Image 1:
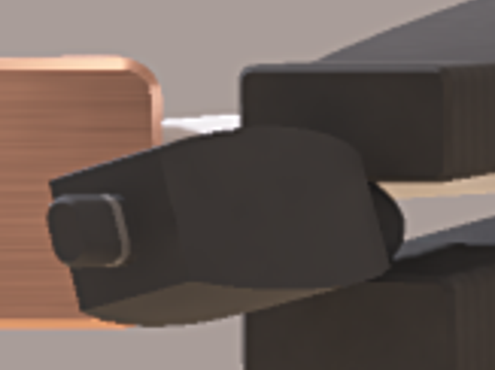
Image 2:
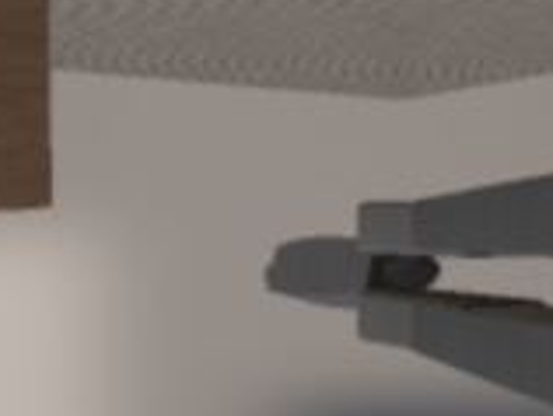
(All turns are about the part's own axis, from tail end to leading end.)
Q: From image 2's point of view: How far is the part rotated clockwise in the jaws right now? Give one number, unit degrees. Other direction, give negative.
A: +16

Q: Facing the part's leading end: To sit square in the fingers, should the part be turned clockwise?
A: Yes

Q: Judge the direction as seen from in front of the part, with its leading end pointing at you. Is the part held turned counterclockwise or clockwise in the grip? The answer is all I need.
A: Counterclockwise

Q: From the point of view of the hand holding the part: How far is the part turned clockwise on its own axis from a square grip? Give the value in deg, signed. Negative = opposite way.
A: +16
